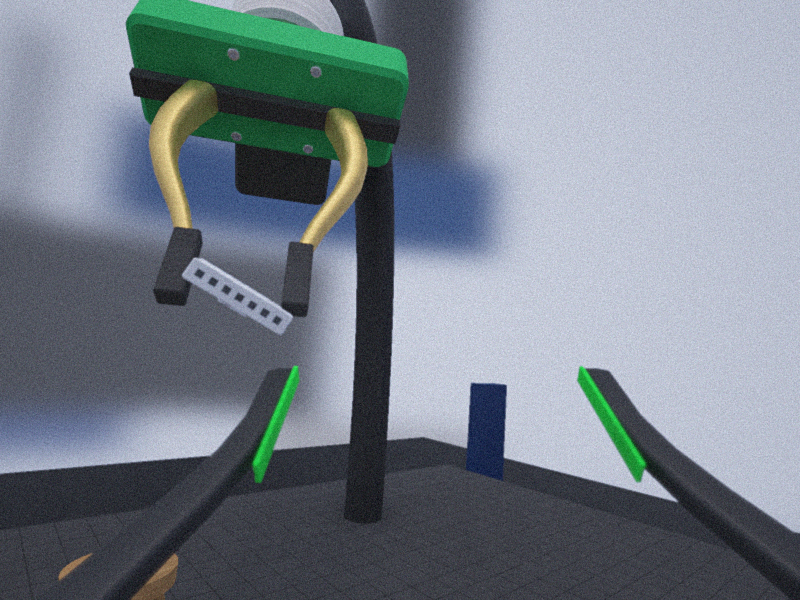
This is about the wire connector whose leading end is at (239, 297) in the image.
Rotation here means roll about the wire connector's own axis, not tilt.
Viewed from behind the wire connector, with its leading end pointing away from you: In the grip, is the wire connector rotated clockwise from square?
No
